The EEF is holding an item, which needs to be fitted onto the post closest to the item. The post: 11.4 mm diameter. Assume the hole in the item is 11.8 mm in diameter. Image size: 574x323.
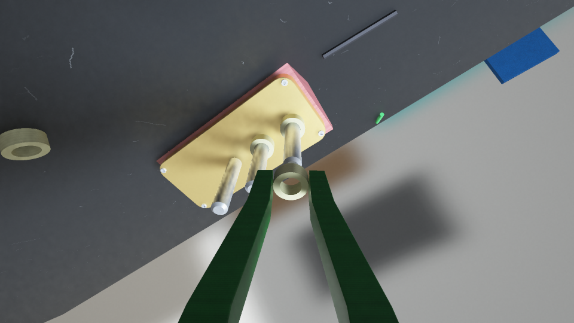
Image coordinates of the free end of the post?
(292, 166)
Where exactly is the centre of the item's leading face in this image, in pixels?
(290, 176)
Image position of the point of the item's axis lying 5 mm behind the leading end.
(290, 182)
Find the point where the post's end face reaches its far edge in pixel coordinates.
(292, 171)
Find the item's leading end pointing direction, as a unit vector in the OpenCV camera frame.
[0.01, -0.55, 0.84]
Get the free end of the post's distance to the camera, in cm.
16.0 cm
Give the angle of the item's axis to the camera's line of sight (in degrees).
37°
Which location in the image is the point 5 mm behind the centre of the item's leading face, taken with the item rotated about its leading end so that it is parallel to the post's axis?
(290, 182)
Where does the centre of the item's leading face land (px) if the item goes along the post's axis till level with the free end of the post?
(291, 166)
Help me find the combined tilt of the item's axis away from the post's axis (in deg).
2°
